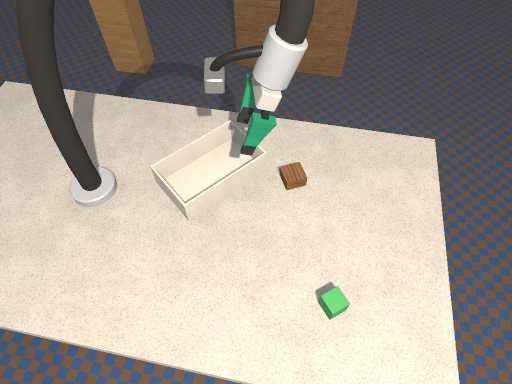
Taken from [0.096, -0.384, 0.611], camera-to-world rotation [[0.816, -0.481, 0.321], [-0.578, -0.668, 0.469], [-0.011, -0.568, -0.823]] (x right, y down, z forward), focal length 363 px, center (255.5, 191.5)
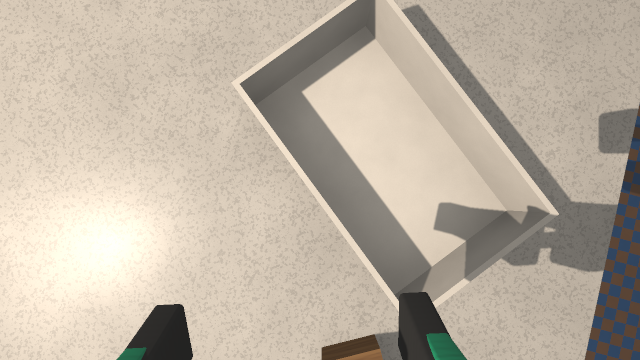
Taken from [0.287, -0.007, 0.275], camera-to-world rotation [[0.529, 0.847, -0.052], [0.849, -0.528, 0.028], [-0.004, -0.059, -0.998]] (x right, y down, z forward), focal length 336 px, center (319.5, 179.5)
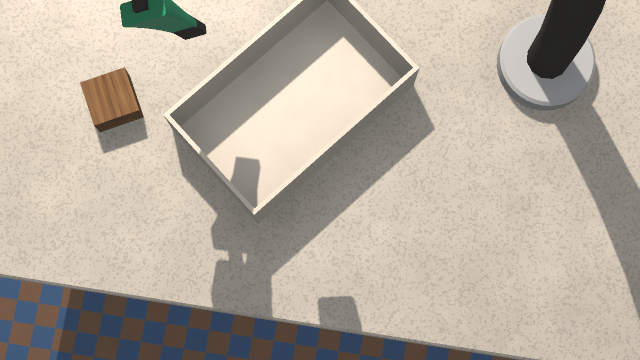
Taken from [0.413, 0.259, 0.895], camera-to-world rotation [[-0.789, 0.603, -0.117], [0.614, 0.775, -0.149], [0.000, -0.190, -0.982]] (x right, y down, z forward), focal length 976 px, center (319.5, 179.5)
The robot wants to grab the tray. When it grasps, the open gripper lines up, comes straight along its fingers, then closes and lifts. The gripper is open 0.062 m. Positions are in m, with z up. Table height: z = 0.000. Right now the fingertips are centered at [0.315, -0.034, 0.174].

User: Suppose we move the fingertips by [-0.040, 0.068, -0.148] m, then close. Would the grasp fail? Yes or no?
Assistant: Yes

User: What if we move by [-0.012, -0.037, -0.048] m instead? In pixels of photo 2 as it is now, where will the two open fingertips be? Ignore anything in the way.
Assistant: [145, 309] and [287, 302]

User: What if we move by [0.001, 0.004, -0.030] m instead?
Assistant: [228, 297] and [389, 290]

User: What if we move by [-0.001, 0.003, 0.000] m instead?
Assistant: [195, 320] and [404, 310]

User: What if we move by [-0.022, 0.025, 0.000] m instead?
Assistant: [222, 224] and [427, 213]

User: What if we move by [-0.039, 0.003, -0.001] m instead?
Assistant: [135, 213] and [338, 203]
